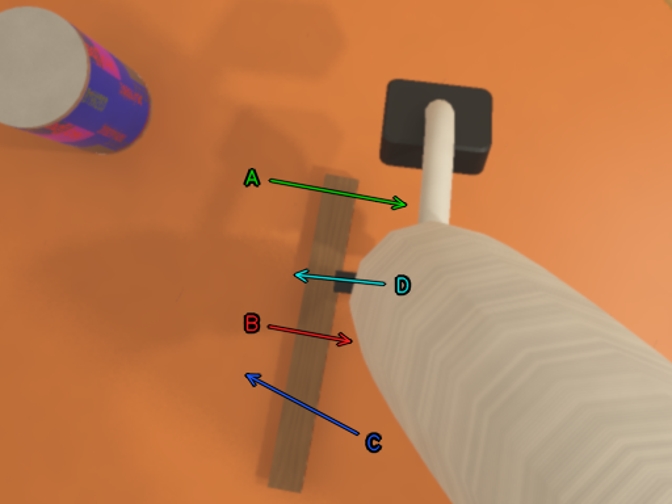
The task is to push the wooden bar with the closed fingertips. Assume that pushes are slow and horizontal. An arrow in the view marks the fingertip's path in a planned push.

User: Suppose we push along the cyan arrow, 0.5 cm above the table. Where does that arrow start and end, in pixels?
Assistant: From [383, 283] to [296, 274]

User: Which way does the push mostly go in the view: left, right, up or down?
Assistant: left

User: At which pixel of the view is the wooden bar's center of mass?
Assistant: [314, 330]

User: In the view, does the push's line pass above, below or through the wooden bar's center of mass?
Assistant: Above it

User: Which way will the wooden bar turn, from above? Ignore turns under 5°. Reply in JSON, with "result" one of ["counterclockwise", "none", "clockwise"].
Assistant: {"result": "counterclockwise"}
